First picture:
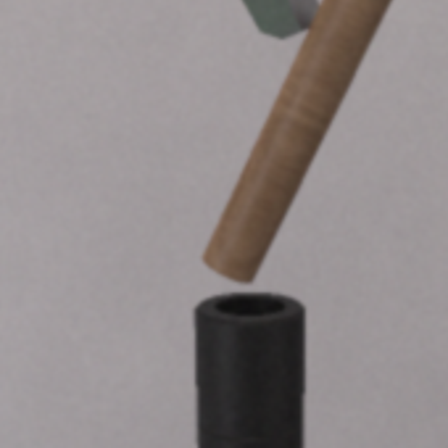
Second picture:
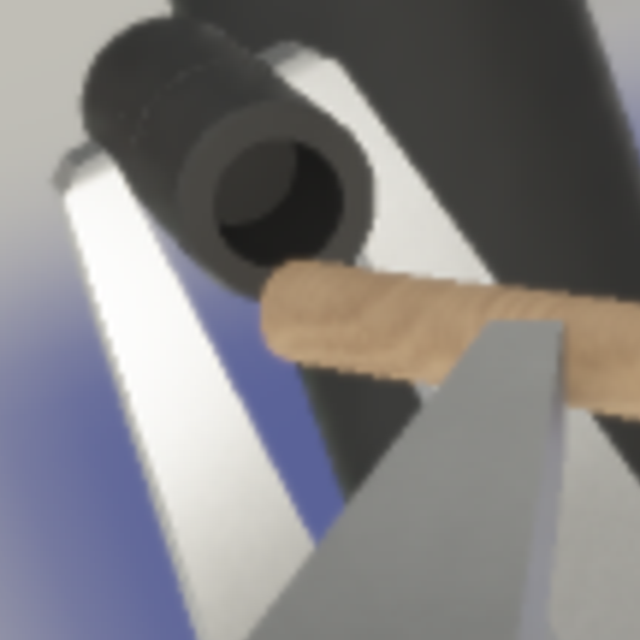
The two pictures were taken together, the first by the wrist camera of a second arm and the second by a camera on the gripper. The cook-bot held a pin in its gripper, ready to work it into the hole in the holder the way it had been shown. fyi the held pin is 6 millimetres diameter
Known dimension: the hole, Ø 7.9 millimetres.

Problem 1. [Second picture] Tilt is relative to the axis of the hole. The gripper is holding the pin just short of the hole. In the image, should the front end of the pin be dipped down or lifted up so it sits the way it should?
up
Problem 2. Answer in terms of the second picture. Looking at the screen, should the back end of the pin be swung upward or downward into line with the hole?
downward
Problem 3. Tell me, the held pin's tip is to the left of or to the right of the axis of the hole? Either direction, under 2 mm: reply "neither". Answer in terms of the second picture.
neither
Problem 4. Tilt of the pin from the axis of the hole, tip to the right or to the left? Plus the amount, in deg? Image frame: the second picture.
left, 25°
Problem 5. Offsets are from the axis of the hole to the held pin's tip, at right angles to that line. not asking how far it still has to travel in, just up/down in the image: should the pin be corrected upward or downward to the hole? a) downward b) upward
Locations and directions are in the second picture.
b
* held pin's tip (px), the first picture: (227, 268)
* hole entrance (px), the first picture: (250, 306)
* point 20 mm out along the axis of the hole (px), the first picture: (249, 117)
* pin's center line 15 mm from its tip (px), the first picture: (290, 137)
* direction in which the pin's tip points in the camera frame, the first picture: [-0.42, 0.78, 0.46]
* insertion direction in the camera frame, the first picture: [0.01, 0.91, 0.42]
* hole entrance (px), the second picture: (279, 204)
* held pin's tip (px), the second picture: (299, 311)
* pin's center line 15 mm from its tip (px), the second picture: (471, 336)
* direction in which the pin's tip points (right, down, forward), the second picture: [-0.73, -0.14, 0.67]
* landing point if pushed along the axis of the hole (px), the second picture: (278, 289)
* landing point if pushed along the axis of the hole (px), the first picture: (228, 318)
